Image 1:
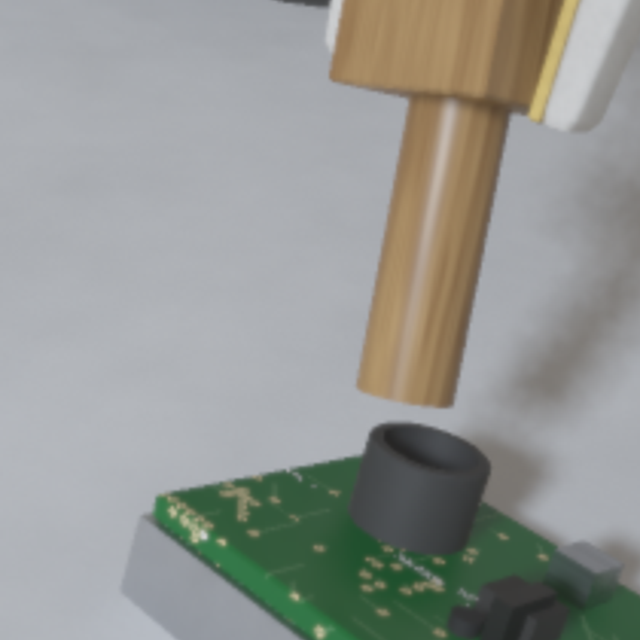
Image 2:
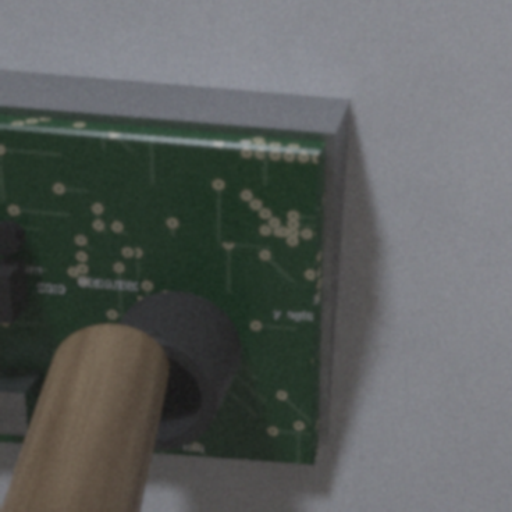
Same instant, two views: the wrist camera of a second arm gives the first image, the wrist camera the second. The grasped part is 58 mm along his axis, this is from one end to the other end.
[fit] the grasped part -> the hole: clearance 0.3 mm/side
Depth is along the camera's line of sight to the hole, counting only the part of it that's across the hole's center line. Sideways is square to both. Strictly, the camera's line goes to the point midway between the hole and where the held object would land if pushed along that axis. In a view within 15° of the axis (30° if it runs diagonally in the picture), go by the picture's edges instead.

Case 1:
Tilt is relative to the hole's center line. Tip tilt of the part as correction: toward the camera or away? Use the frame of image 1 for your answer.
As correction, the tip should be tilted 11° away from the camera.
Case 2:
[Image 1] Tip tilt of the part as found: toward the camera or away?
As found, the tip is tilted 11° toward the camera.
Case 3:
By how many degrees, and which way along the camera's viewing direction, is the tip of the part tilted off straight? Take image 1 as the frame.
11° toward the camera
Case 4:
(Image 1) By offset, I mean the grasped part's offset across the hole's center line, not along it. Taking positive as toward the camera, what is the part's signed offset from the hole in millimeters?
+10 mm
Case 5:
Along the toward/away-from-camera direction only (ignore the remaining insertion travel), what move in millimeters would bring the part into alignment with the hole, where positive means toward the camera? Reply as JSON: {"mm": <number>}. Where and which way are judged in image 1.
{"mm": -10}
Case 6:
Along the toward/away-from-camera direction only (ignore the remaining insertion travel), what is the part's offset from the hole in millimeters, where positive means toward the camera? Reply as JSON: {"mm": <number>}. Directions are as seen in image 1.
{"mm": 10}
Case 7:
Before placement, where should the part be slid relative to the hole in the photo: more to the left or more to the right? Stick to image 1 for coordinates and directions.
It should be slid more to the right.
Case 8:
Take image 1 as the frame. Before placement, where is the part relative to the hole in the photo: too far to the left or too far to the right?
It's too far to the left.
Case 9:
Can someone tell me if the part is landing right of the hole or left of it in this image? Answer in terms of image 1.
It's landing left of it.
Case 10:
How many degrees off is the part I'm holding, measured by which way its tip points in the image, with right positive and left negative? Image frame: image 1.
6°
